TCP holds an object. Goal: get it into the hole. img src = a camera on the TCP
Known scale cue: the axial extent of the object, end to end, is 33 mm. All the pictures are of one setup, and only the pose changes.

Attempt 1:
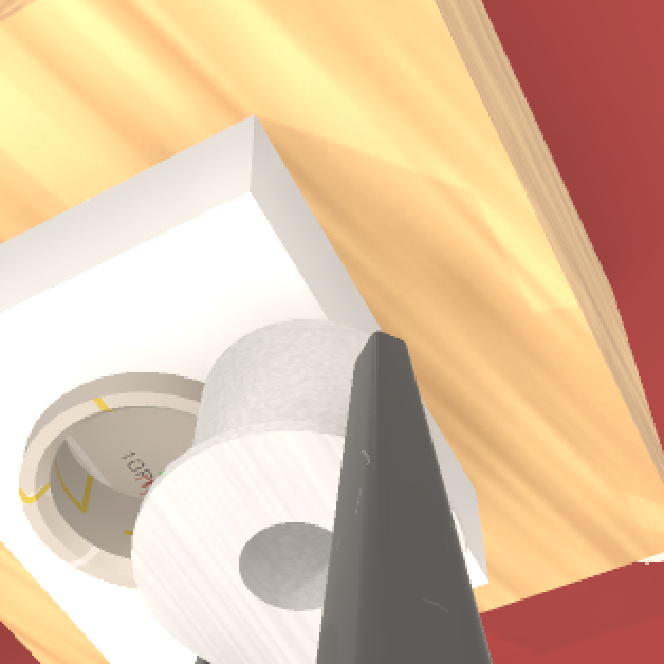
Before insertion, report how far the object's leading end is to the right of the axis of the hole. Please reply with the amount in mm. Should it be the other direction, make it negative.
22
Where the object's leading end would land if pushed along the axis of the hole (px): x=307, y=400
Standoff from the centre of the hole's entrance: 3 mm

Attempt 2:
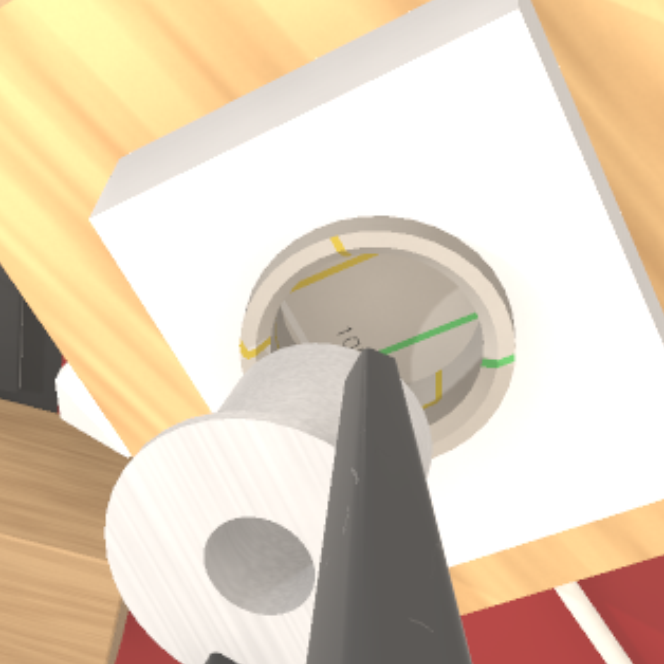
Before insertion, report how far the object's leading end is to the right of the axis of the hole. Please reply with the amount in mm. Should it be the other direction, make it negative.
-5
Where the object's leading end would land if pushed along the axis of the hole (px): x=334, y=385
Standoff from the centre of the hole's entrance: 15 mm

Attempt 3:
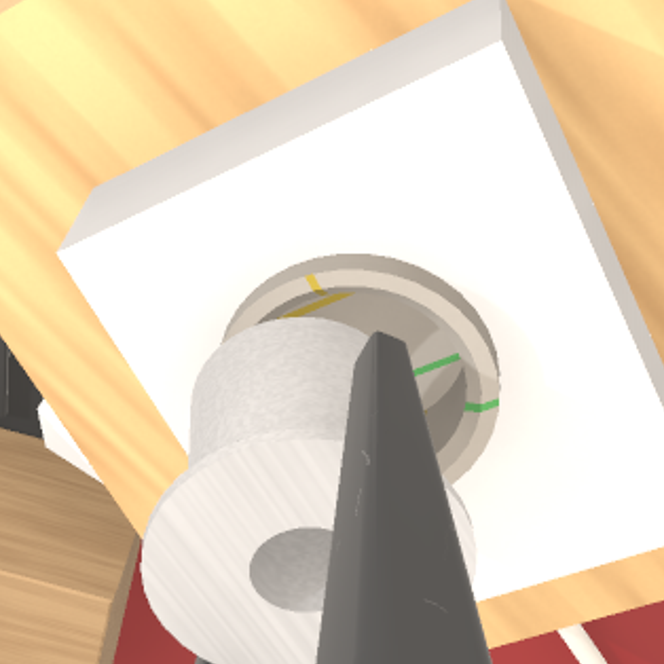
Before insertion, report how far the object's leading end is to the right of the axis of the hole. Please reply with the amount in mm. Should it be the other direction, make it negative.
-7
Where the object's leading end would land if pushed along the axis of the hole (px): x=300, y=395
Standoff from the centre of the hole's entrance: 3 mm

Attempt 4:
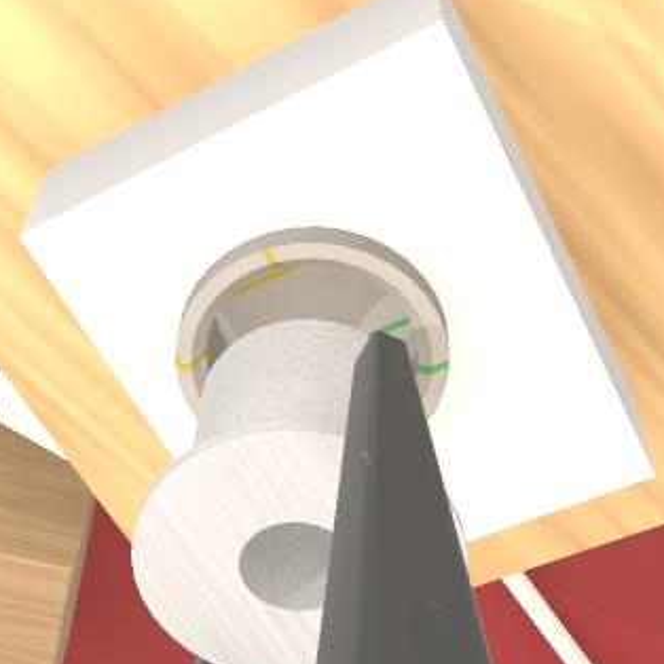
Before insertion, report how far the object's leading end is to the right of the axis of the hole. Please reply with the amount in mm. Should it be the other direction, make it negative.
0
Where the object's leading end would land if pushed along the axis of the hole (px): x=310, y=365
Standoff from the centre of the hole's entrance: 12 mm

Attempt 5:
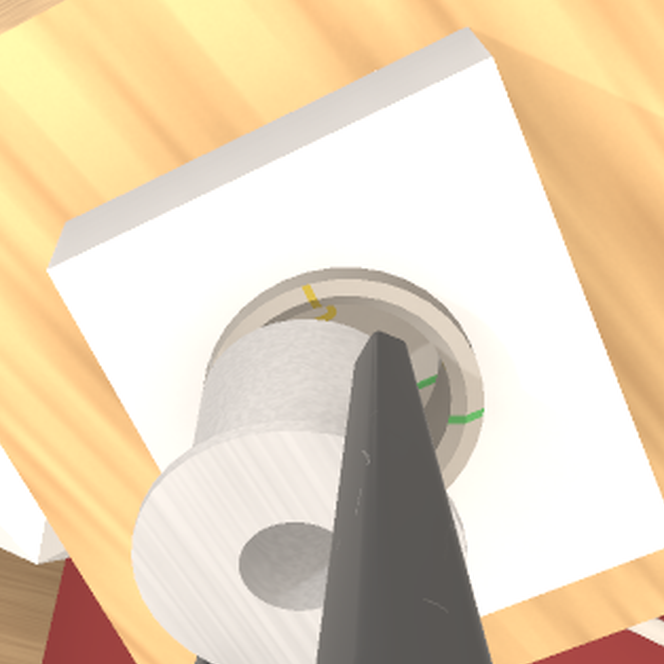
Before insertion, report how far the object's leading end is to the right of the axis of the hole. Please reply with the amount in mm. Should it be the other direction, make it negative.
-5
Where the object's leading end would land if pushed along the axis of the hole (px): x=306, y=399
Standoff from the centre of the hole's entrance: 4 mm

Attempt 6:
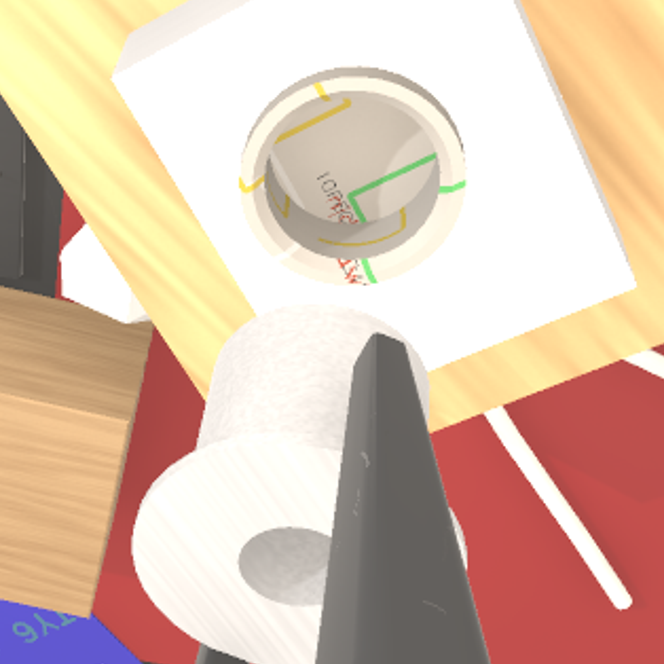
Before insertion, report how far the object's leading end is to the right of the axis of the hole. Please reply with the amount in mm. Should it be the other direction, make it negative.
-4
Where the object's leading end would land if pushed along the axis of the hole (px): x=331, y=179
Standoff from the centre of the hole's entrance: 67 mm

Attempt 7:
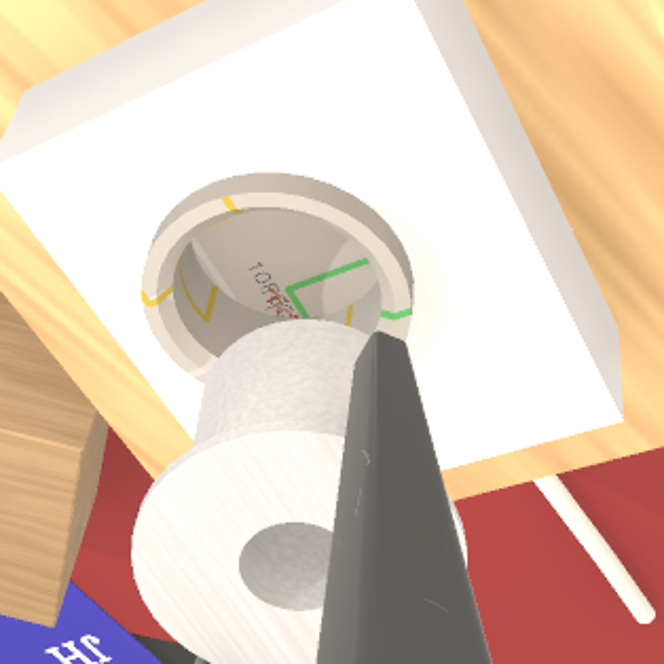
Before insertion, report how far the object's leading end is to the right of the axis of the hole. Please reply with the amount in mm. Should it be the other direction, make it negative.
8
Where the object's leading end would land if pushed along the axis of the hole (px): x=321, y=331
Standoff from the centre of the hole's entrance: 17 mm

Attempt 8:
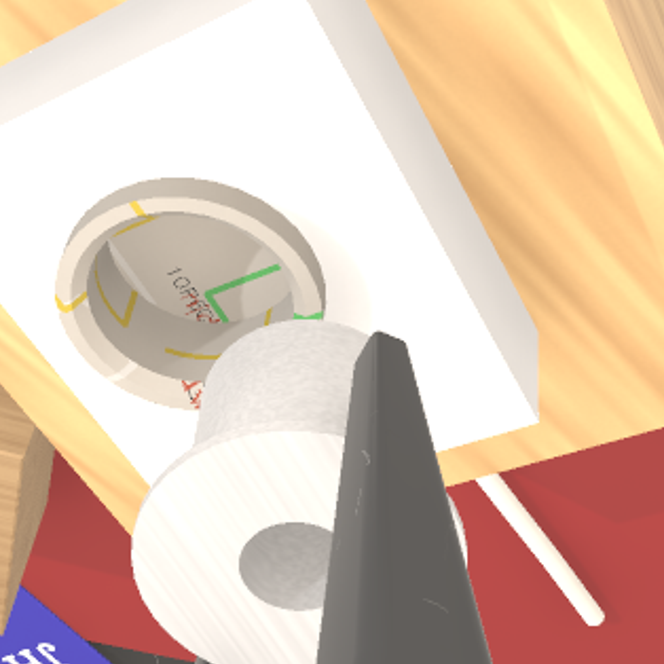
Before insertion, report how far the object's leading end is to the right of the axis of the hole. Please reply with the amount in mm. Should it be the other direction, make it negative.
20
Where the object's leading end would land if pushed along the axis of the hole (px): x=318, y=340
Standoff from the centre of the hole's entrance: 15 mm
